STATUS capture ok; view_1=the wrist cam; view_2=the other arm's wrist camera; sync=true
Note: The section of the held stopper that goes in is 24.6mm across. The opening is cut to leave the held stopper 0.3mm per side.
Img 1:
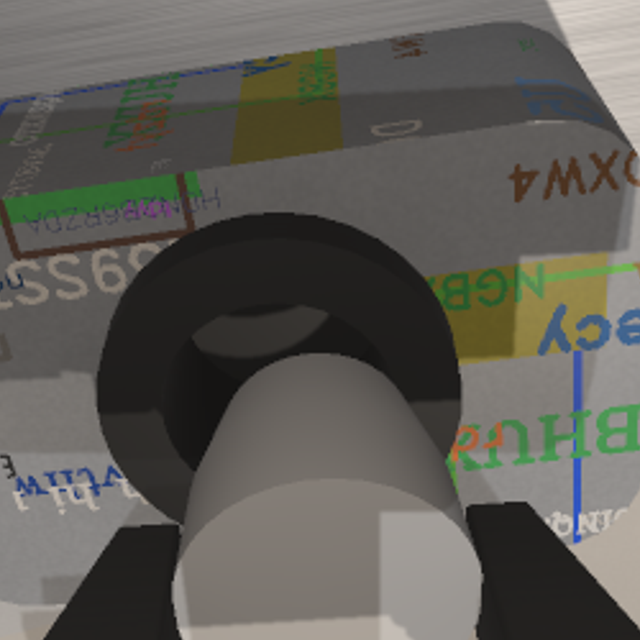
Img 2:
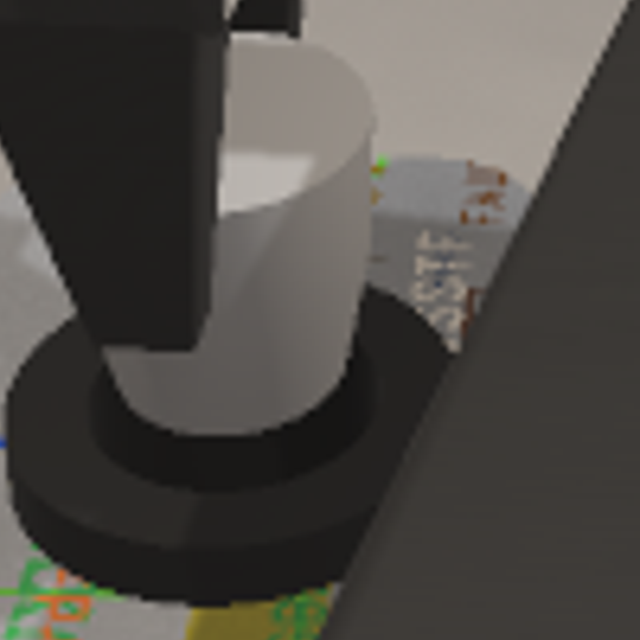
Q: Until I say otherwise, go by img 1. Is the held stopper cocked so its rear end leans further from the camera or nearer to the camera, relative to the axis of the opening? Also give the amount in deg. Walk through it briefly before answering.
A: Leading end at (317,435)
20 mm back along its center line: (325,566)
If it were straight, that would be at (319,563)
The difference has a component of 2.8 px further from the camera
At about 8.77 px/mm, that's 2.8 / 8.77 = 0.3 mm
Its rear end leans asin(0.3 / 20) = 1° that way, so its leading end points nearer to the camera
So: 1 degree further
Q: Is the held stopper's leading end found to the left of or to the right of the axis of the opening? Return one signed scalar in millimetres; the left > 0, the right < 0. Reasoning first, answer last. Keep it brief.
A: Leading end at (317,435), opening at (279,410)
Gap along the axis ≈ 7.0 mm
Pushed straight in, it lands at (316,398)
Its miss has a component of 37.2 px to the right
Scale that way ≈ 9.42 px/mm
Offset = 37.2 / 9.42 = 3.9 mm
So: -3.9
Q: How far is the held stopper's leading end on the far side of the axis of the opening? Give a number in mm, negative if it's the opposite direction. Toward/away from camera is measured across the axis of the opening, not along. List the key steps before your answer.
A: Img 1: leading end at (317,435), opening at (279,410)
Img 2: leading end at (232,361), opening at (233,397)
Let g be the gap along the axis, d the offset away from img 1's camera, and s the offset to the right in img 1
s ≈ 3.9 mm
In img 1 it looks 2.4 mm out along the axis: 0.54 g + 0.84 d - 0.03 s = 2.4
In img 2 it looks 3.0 mm out along the axis: 0.79 g + 0.2 d - 0.58 s = 3.0
Solving: g = 7.0 mm, d = -1.5 mm
So: -1.5
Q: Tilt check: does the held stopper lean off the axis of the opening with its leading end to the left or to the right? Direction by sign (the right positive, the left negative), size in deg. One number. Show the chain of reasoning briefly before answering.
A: Leading end at (317,435)
20 mm back along its center line: (325,566)
If it were straight, that would be at (319,563)
The difference has a component of 6.3 px to the right
At about 11.5 px/mm, that's 6.3 / 11.5 = 0.5 mm
Its rear end leans asin(0.5 / 20) = 1° that way, so its leading end points to the left
So: -1
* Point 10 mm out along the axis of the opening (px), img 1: (277,464)
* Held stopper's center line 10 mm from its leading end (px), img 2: (223,265)
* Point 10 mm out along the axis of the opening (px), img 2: (227,303)
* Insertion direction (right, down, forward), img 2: [-0.03, 0.88, 0.46]
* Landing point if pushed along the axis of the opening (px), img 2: (236,427)
